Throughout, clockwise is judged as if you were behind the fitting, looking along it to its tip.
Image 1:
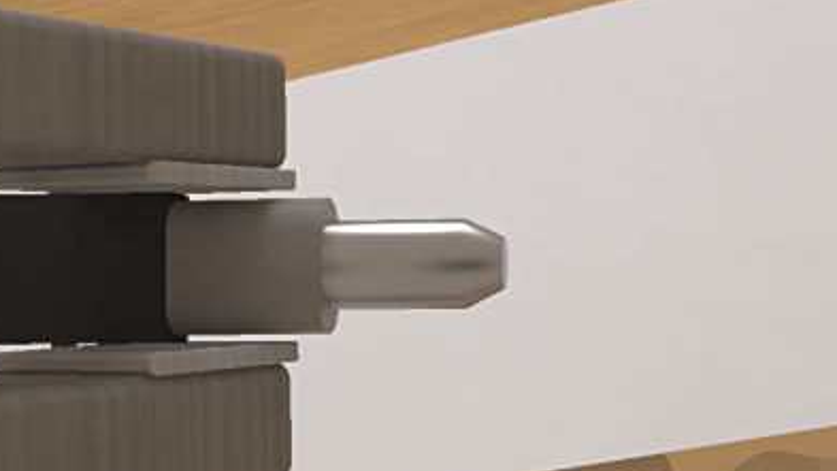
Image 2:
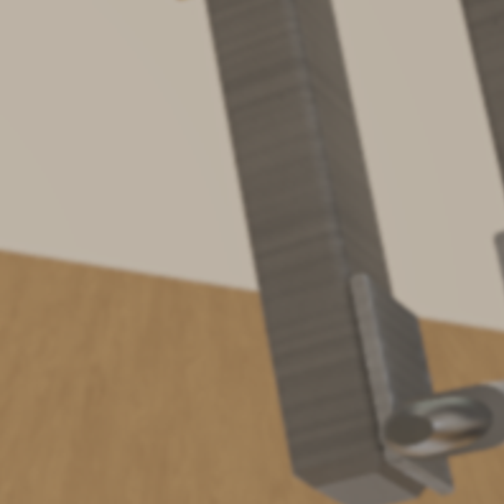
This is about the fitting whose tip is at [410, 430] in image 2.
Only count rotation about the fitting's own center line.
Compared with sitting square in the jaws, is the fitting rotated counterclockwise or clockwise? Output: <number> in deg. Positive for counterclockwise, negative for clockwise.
3
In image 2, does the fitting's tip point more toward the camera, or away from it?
Toward
